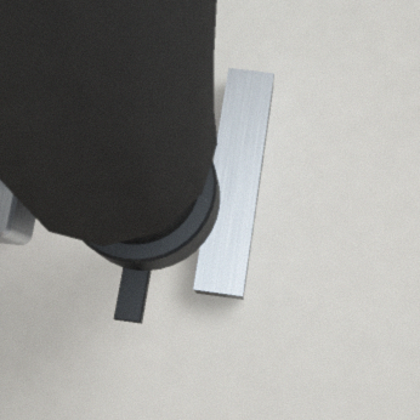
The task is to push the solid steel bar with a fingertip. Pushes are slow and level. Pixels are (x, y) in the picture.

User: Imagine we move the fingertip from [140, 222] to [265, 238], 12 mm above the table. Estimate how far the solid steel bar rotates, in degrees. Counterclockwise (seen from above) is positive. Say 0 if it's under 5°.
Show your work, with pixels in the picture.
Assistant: In the picture, it goes mostly right.
The center of mass is at [236, 181].
The push's line passes below the center of mass.
Pushing right, below the center of mass, turns it counterclockwise.
Answer: 30
